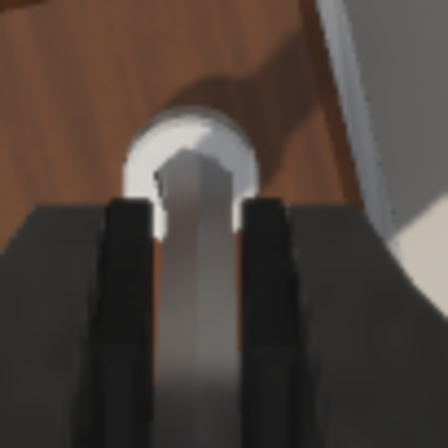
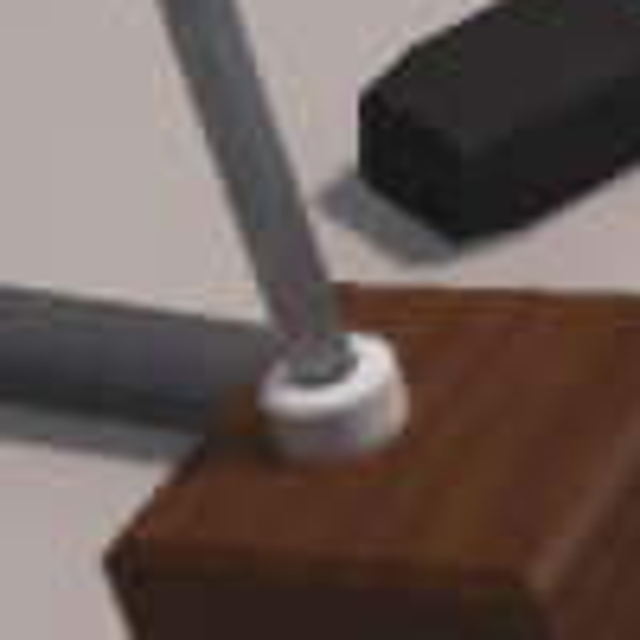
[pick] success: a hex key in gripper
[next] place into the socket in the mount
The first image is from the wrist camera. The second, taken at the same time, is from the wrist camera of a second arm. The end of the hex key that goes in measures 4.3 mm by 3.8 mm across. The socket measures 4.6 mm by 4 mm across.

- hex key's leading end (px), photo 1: (199, 189)
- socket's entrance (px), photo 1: (190, 183)
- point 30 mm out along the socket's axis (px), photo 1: (187, 314)
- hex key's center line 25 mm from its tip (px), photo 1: (198, 296)
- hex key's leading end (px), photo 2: (320, 362)
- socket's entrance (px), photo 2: (324, 368)
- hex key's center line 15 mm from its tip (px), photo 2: (242, 136)
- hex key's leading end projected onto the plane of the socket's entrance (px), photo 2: (321, 364)
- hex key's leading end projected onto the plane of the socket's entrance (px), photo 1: (199, 188)
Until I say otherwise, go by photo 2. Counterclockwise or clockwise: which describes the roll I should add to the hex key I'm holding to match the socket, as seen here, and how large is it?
Counterclockwise, 14°.
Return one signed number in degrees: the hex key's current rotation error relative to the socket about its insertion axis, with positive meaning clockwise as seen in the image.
14
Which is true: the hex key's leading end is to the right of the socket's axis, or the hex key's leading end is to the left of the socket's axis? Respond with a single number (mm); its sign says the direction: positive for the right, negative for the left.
-0.1
